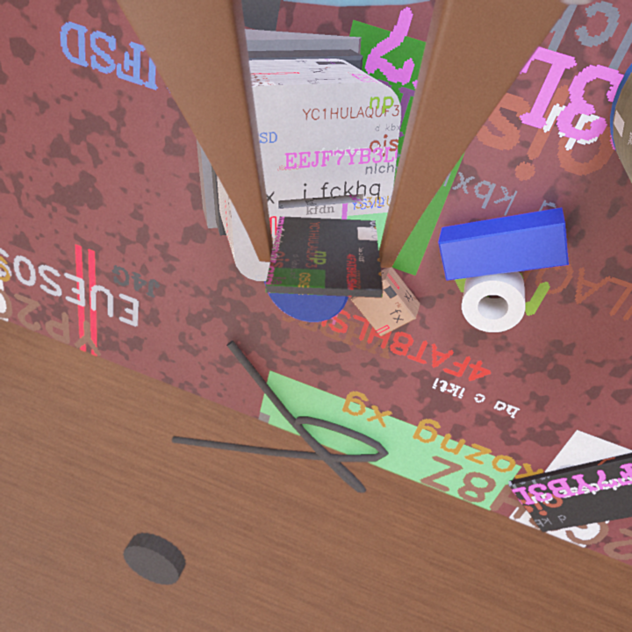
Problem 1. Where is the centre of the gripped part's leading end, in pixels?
[327, 221]
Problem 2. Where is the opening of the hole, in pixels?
[321, 201]
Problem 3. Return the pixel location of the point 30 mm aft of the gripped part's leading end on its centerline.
[324, 286]
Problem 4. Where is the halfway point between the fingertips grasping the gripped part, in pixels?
[325, 257]
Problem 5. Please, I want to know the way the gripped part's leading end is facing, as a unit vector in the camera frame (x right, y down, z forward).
[0.04, -0.59, 0.81]
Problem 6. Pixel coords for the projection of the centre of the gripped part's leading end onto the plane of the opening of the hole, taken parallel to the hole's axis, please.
[311, 197]
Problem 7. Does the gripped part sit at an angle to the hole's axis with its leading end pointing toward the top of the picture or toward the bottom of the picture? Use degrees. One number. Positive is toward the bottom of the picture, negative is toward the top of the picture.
-1
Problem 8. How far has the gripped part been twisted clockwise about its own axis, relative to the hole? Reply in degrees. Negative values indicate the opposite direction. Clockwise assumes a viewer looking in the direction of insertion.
0
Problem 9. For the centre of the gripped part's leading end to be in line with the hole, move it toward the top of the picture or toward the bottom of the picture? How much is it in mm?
Down, 1 mm
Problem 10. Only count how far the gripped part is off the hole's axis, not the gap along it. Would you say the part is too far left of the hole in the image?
Yes
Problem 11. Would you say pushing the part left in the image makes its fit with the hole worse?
Yes
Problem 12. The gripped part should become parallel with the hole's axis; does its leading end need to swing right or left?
Left
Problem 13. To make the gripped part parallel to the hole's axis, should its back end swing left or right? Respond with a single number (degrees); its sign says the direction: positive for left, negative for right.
-17
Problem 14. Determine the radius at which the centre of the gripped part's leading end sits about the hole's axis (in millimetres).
3 mm
